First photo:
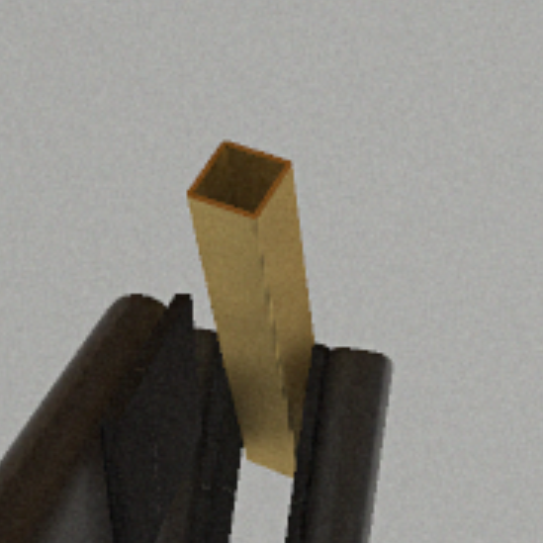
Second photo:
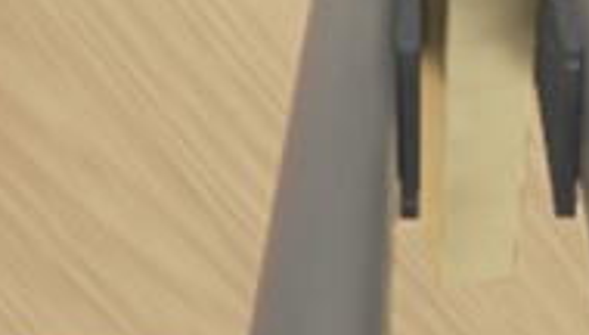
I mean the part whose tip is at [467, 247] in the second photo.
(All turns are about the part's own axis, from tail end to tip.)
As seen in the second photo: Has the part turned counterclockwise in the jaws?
Yes

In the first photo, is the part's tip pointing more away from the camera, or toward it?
Toward
